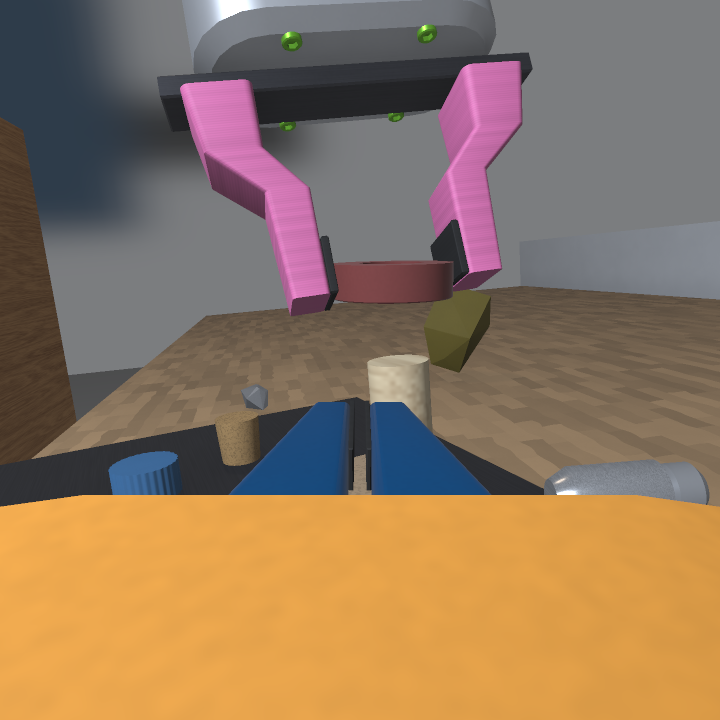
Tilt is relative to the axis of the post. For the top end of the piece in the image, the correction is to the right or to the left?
left
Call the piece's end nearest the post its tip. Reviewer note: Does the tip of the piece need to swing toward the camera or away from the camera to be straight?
The tip needs to swing 2° toward the camera.
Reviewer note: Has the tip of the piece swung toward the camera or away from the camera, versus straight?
The tip has swung 2° away from the camera.
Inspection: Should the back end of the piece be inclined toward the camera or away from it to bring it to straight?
The back end should be inclined 2° away from the camera.
